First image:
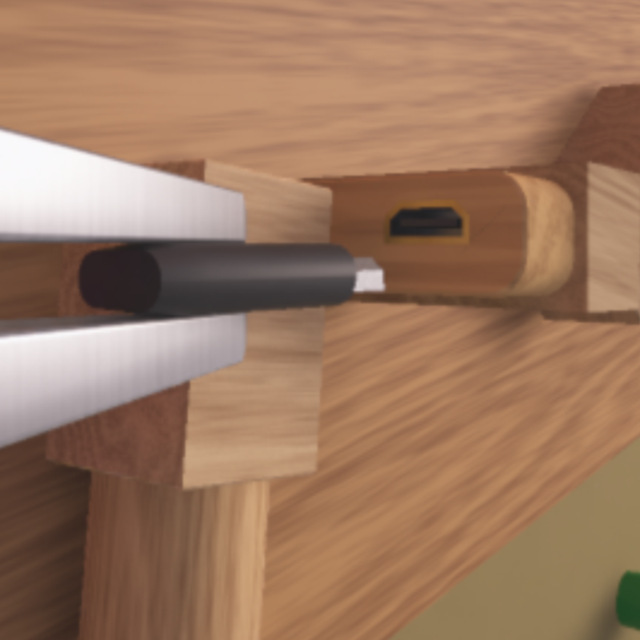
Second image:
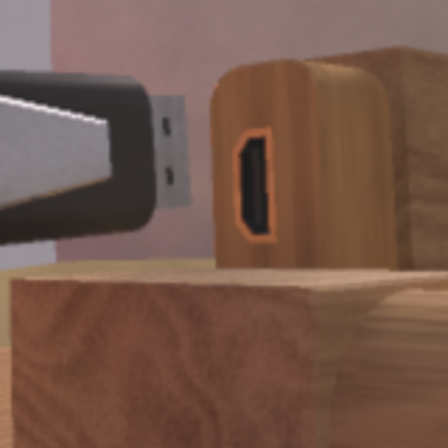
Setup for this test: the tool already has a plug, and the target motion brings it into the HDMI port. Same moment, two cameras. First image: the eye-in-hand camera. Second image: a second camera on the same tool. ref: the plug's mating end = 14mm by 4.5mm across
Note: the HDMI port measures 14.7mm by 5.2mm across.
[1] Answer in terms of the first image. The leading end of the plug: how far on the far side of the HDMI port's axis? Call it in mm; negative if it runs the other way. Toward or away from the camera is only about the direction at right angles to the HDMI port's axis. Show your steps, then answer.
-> The first image: tip at (345, 272), HDMI port at (425, 222)
The second image: tip at (175, 151), HDMI port at (253, 185)
Let g be the gap along the axis, d the offset away from the first image's camera, and s the offset downward in the first image
s ≈ 8.8 mm
In the first image it looks 11.0 mm out along the axis: 0.52 g + 0.85 d - 0.04 s = 11.0
In the second image it looks -4.2 mm across the axis (down is positive): 1.0 d - 0.01 s = -4.2
Solving: g = 28.6 mm, d = -4.1 mm
Final answer: -4.1

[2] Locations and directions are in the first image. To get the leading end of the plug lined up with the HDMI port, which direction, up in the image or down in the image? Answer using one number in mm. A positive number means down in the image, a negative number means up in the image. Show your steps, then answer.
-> Tip at (345, 272), HDMI port at (425, 222)
Gap along the axis ≈ 28.7 mm
Pushed straight in, it lands at (443, 274)
Its miss has a component of 51.0 px down in the image
Scale that way ≈ 5.81 px/mm
Offset = 51.0 / 5.81 = 8.8 mm
Final answer: -8.8

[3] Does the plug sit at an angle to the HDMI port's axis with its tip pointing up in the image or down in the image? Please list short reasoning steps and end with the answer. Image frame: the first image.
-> Tip at (345, 272)
30 mm back along its center line: (197, 277)
If it were straight, that would be at (206, 271)
The difference has a component of 6.9 px down in the image
At about 7.95 px/mm, that's 6.9 / 7.95 = 0.9 mm
Its tail end leans asin(0.9 / 30) = 2° that way, so its tip points up in the image
Final answer: Up

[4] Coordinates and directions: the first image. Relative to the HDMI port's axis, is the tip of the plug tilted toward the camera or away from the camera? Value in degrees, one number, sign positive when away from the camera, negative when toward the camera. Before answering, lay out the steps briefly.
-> If it were straight, the plug would be seen about 36° from end-on
It's seen about 38° from end-on
Its tail end leans 38 - 36 = 2° away from the camera, so its tip points toward the camera
Final answer: -2
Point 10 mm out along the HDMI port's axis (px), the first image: (394, 219)
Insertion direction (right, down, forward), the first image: [0.64, 0.04, 0.77]
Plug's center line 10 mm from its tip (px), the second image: (123, 153)
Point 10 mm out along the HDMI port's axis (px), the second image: (212, 185)
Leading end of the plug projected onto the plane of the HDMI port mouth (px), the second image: (302, 157)
